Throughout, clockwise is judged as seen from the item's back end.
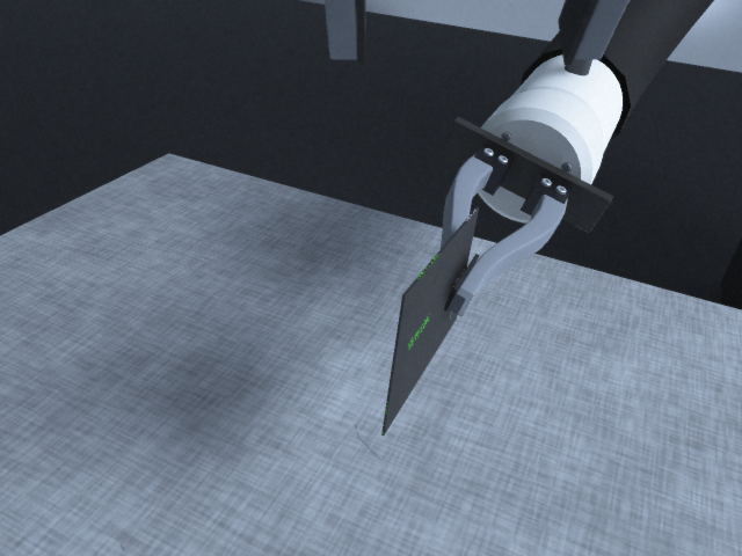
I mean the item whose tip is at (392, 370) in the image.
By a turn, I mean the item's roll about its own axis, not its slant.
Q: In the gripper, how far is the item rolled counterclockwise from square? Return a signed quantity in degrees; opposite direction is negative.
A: -15
